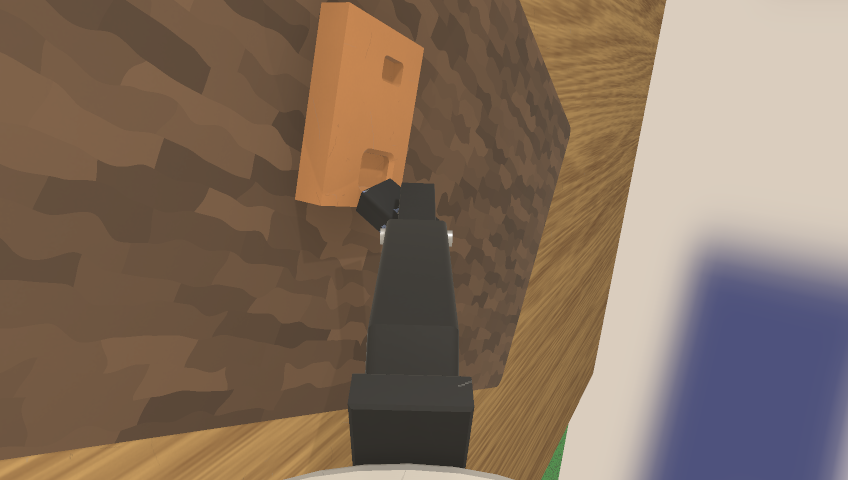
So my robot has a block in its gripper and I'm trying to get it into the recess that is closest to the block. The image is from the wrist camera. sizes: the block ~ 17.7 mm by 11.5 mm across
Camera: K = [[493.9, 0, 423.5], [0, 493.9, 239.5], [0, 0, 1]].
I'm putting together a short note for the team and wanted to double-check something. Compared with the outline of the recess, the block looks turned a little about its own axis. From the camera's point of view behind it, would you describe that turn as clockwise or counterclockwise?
Counterclockwise
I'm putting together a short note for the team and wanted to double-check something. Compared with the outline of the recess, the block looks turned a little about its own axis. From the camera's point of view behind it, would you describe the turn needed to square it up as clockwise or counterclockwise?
Clockwise
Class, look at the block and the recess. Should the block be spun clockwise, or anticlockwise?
clockwise
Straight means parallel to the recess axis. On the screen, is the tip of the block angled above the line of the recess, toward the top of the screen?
Yes
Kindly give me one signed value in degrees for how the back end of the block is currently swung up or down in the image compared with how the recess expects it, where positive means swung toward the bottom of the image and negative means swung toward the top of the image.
+27°
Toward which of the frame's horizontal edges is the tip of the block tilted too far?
Toward the top edge
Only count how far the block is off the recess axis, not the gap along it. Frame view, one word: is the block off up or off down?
down
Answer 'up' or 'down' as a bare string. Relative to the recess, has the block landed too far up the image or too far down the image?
down
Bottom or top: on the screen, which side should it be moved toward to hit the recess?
top
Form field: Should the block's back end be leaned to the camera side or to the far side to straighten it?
The back end should be leaned 6° to the camera side.
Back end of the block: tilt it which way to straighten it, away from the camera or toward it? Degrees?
Toward the camera, 6°
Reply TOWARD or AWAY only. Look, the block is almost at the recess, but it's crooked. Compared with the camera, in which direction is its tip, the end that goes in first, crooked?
TOWARD
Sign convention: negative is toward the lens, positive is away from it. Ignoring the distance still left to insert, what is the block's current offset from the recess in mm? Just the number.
-6.4
